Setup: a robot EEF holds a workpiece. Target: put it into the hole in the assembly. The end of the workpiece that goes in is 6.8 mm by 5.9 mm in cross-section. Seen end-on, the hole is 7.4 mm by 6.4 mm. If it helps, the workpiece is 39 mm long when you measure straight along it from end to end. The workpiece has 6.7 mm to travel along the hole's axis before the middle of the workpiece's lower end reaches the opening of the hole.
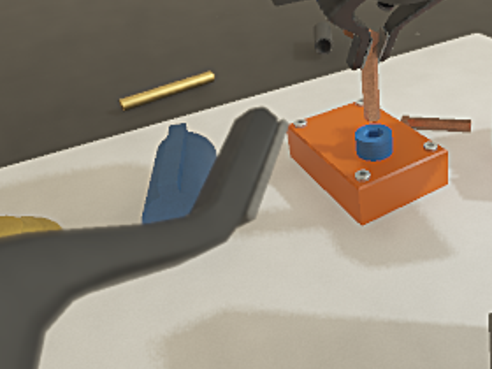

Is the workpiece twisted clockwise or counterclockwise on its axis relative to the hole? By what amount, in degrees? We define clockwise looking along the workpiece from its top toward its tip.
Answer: Hard to tell from this view: somewhere between 23° clockwise and 27° counterclockwise. I'd look again from closer, or from another side.
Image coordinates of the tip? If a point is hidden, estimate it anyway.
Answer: (372, 119)
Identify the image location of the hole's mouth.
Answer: (373, 132)
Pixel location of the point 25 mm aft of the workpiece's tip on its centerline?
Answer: (368, 63)
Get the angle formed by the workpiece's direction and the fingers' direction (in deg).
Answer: 32°
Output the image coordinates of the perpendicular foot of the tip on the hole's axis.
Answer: (372, 118)
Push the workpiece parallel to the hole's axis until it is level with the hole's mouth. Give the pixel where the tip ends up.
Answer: (373, 133)
